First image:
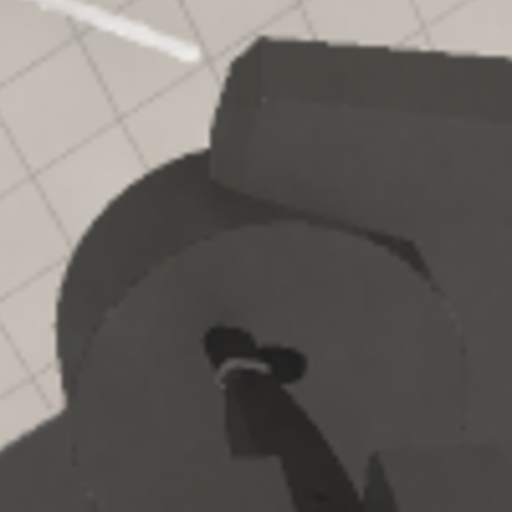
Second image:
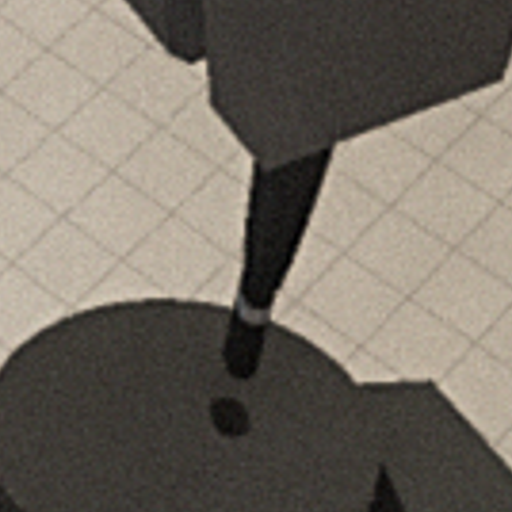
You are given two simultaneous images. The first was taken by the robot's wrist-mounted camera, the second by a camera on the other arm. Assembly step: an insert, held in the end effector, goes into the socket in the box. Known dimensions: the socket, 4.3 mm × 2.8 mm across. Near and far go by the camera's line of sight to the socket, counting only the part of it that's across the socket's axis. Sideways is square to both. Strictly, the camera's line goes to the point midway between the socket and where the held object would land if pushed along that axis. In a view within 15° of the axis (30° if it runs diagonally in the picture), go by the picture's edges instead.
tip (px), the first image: (228, 341)
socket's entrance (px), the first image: (278, 364)
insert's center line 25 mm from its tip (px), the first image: (300, 498)
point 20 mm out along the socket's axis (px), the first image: (322, 491)
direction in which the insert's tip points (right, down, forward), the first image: [-0.06, -0.52, 0.85]
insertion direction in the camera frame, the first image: [0.00, -0.53, 0.85]
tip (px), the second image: (238, 363)
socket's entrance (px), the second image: (229, 416)
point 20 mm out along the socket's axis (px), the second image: (270, 203)
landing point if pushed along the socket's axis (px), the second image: (236, 375)
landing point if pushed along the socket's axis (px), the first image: (226, 334)
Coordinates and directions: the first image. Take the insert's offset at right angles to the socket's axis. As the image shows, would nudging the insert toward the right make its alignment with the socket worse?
No
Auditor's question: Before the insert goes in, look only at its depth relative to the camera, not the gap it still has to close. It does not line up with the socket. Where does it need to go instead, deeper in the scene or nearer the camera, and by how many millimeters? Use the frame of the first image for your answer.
Deeper in the scene, 3.7 mm
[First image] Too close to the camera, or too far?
Too close.
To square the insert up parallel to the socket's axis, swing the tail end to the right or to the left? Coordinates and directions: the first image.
left
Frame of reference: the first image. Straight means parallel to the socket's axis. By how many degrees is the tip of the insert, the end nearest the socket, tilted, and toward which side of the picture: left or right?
3° to the left
